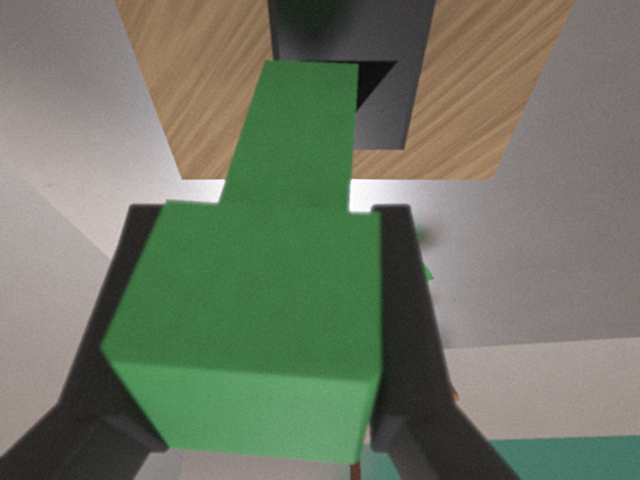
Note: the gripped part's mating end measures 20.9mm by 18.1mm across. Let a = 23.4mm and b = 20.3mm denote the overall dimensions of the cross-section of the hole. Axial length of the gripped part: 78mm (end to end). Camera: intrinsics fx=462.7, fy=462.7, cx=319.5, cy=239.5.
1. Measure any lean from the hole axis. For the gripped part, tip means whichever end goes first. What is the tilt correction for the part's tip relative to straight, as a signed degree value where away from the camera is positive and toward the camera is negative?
-9°

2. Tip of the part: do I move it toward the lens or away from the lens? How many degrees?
Toward the lens, 9°

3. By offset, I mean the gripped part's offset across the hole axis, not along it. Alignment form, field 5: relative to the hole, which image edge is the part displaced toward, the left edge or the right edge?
Left edge

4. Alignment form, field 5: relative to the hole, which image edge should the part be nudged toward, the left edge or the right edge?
Right edge

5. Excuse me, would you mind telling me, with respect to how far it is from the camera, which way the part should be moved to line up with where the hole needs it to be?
Farther from the camera

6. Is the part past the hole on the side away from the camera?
No

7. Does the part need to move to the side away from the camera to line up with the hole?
Yes

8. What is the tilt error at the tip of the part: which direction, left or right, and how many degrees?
Right, 4°

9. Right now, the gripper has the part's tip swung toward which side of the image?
Right
